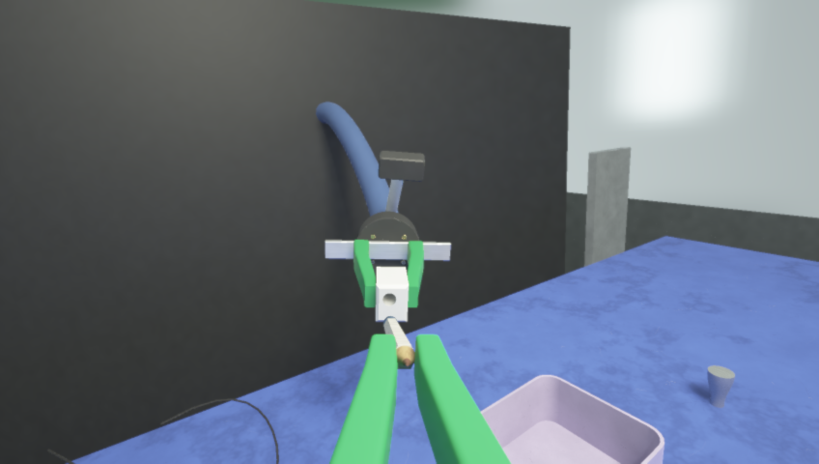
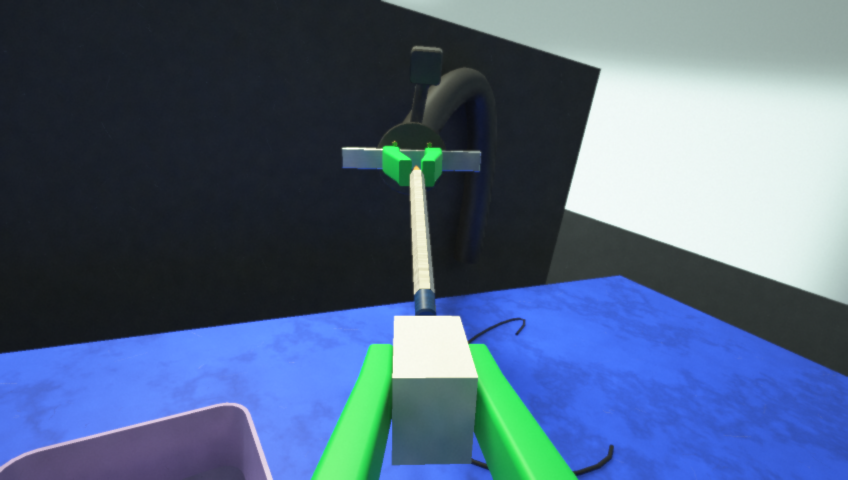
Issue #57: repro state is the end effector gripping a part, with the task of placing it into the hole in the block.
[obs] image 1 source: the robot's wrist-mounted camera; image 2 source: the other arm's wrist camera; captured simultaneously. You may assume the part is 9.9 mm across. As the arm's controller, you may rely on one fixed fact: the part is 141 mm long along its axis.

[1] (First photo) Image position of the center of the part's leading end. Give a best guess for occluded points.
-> [390, 322]
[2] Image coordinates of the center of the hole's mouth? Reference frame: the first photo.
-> [389, 299]
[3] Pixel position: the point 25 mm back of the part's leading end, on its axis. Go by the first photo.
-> [392, 326]
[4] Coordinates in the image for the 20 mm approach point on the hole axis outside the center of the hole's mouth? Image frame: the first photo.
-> [390, 311]
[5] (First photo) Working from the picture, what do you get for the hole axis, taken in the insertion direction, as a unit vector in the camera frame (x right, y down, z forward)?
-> [-0.07, -0.26, 0.96]
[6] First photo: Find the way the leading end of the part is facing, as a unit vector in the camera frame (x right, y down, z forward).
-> [-0.09, 0.13, 0.99]
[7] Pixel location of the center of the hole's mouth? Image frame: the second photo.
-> [431, 339]
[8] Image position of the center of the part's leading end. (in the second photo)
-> [425, 317]
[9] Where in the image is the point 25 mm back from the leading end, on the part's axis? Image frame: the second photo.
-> [423, 278]
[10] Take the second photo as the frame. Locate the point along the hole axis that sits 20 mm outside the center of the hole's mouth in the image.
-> [427, 316]
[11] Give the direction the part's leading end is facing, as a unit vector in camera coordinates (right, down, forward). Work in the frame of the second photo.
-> [0.05, 0.63, -0.78]
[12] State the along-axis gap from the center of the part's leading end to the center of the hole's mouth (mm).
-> 28
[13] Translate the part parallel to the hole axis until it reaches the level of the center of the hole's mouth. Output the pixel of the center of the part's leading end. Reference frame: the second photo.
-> [430, 350]
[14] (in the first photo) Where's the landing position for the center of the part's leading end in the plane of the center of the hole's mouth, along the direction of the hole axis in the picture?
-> [389, 305]
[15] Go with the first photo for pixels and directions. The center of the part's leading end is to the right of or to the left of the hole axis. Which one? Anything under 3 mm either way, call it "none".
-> none
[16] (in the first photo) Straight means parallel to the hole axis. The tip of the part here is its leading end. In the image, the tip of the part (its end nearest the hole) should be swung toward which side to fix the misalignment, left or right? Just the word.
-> right
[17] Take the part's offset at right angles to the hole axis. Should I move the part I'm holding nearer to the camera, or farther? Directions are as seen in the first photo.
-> I should move it nearer.
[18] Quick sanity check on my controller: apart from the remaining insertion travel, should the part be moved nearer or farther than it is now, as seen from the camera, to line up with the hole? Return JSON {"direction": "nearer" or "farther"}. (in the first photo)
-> {"direction": "nearer"}
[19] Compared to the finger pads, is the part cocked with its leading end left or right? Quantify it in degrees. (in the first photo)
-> 0 degrees
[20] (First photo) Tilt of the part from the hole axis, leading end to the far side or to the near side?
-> Far side
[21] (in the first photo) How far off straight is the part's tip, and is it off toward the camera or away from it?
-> 23°, away from the camera
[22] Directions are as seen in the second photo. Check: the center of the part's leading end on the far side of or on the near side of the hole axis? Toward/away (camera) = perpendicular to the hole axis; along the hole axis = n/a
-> Far side
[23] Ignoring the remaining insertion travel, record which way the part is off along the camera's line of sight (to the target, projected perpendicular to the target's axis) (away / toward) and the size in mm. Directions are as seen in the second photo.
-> Away, 5 mm
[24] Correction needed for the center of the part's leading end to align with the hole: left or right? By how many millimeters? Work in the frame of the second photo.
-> 1 mm right
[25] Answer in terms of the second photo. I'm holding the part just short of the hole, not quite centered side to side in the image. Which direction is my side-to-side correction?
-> Rightward.
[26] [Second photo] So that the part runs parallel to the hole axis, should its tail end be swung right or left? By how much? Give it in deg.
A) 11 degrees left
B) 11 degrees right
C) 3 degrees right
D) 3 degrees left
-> D
